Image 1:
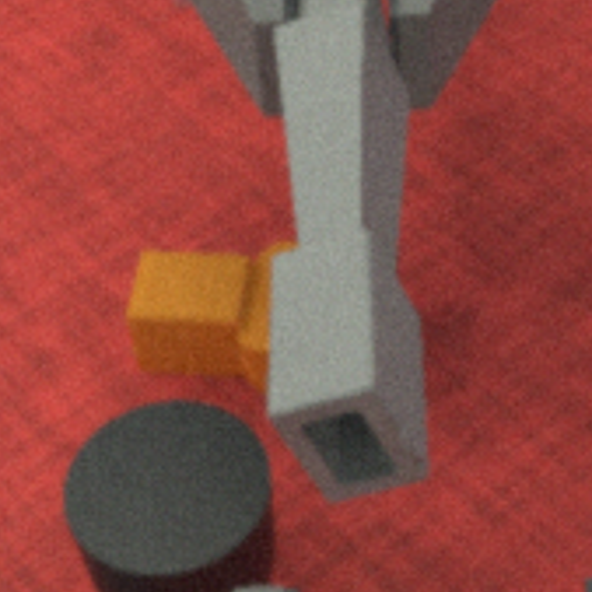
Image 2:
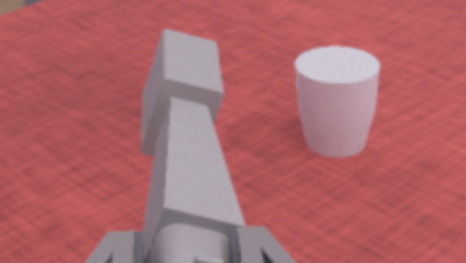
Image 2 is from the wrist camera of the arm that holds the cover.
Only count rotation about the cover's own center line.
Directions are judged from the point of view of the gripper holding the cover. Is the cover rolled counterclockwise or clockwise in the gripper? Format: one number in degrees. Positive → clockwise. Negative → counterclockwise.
18.6
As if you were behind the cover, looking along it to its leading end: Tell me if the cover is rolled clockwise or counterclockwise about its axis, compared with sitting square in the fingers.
clockwise
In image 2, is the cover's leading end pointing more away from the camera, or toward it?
away
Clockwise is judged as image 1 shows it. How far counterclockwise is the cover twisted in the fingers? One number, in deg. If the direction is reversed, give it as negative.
18.6
